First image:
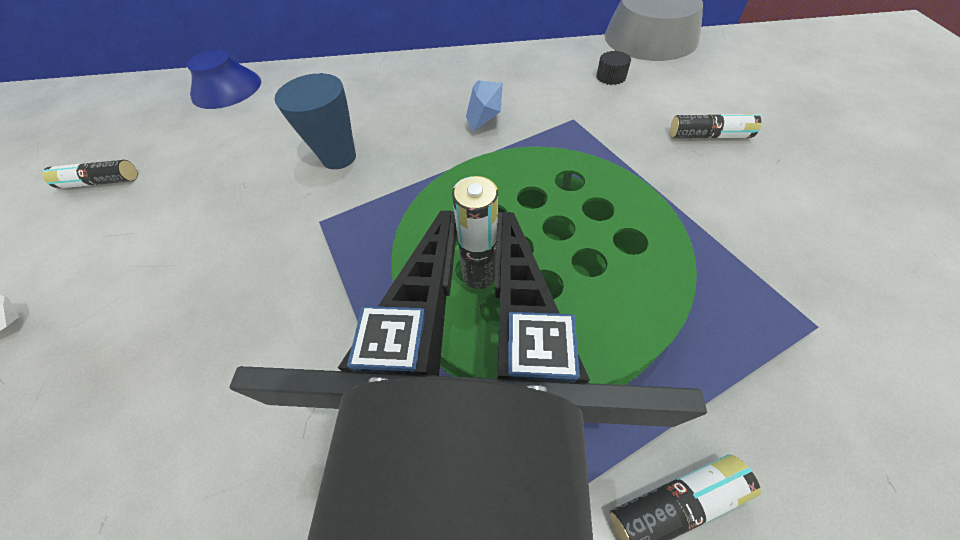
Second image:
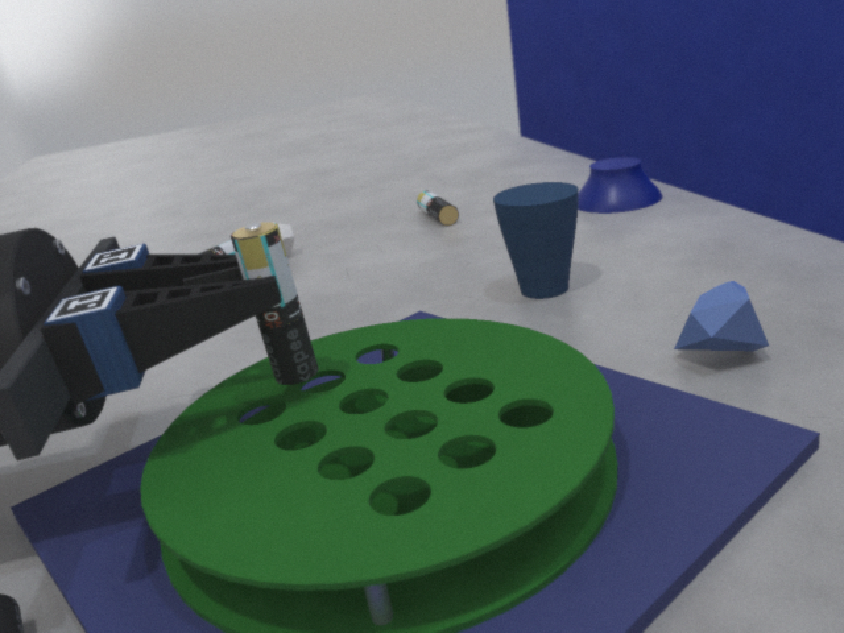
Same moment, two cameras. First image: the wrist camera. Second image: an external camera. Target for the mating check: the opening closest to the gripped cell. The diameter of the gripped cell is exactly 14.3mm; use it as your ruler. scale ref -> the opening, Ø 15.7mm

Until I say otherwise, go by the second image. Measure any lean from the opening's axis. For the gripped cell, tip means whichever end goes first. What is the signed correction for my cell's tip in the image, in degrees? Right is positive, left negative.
-2°

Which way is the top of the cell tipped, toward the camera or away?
toward

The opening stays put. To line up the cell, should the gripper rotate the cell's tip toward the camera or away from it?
Rotate the tip 2° toward the camera.

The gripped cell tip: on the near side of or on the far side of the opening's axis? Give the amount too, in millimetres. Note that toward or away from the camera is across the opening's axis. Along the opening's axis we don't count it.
Near side, 3 mm
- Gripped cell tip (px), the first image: (479, 274)
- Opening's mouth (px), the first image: (472, 268)
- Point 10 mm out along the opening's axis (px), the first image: (470, 255)
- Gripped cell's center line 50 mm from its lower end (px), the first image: (475, 191)
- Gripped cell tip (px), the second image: (297, 374)
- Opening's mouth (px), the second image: (322, 381)
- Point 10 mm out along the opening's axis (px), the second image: (316, 354)
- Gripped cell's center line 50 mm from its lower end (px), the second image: (253, 229)
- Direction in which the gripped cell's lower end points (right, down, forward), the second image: [0.18, 0.89, 0.43]
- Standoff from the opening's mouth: 6 mm
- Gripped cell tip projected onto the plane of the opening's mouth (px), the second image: (301, 390)
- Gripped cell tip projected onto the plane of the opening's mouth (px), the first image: (480, 282)
